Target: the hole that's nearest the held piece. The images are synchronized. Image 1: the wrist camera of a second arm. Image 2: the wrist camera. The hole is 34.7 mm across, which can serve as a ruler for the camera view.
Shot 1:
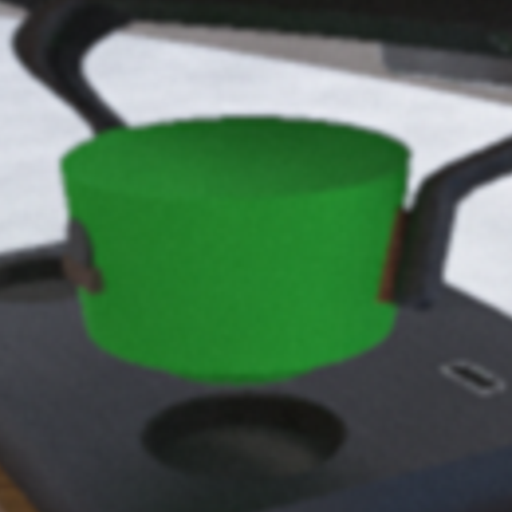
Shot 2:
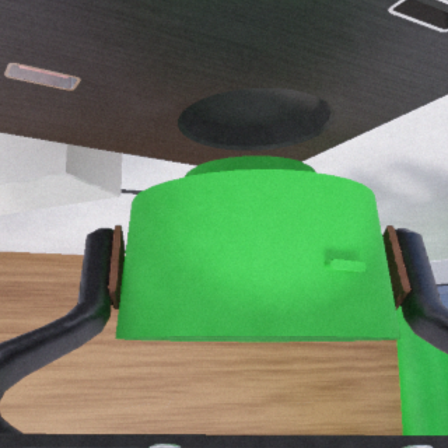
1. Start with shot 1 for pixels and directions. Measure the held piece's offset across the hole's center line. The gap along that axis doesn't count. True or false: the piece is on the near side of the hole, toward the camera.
False
